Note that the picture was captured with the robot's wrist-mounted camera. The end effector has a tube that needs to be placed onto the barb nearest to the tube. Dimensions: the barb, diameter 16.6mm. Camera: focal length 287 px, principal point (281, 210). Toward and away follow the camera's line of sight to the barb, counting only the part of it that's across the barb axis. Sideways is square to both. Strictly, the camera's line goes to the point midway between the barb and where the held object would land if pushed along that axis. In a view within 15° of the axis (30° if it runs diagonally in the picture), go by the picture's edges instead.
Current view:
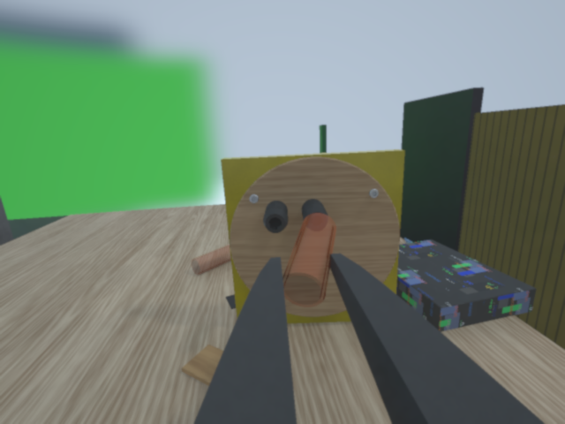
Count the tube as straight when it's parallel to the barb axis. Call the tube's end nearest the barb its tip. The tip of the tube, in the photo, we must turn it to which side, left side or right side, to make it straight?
left
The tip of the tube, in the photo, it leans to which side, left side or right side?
right
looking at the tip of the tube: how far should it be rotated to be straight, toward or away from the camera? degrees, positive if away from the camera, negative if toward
+9°
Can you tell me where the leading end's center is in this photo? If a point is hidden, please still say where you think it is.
(319, 227)
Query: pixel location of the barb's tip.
(317, 221)
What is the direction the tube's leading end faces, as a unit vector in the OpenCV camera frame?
[0.25, -0.48, 0.84]
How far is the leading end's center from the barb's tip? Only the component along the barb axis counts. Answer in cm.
1.19 cm
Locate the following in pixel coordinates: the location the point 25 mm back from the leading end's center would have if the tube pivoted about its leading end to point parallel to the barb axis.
(324, 243)
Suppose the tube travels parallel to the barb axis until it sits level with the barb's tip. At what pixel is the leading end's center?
(317, 221)
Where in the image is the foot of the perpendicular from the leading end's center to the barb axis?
(319, 227)
